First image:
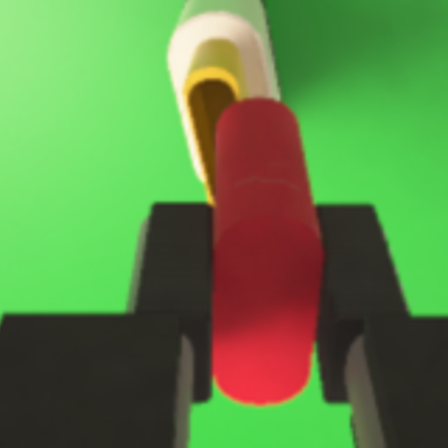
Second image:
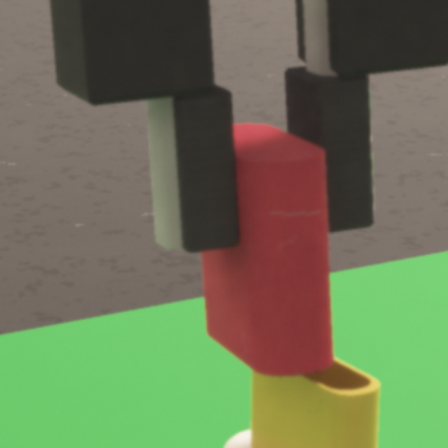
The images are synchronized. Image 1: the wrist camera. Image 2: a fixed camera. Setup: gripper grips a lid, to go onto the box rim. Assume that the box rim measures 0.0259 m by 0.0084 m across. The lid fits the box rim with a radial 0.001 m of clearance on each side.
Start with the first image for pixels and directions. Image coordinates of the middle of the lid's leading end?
(255, 185)
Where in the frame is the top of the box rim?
(223, 149)
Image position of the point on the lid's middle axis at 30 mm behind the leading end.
(264, 312)
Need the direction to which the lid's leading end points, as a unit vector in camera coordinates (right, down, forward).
[0.00, -0.56, 0.83]
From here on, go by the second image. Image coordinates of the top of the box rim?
(314, 364)
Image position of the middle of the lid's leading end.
(268, 347)
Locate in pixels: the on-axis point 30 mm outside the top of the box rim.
(319, 168)
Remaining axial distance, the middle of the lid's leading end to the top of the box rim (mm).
1 mm
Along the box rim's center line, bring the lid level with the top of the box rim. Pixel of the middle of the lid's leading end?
(268, 356)
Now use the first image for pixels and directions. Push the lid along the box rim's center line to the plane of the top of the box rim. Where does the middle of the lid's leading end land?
(255, 181)
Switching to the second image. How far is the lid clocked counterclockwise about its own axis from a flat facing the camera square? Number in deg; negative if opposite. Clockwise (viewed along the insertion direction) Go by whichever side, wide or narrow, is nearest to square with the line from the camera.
20
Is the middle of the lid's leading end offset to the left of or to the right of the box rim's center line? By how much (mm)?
Left, 7 mm
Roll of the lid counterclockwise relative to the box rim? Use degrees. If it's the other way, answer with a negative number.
-13
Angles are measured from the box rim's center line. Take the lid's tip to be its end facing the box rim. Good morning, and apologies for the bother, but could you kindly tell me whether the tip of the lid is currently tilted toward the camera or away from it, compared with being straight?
Toward
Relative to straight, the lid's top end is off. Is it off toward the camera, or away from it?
away
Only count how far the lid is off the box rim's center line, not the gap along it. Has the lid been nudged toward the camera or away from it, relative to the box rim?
Away from it
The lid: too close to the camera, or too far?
Too far
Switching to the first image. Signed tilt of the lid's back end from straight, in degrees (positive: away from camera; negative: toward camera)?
+4°
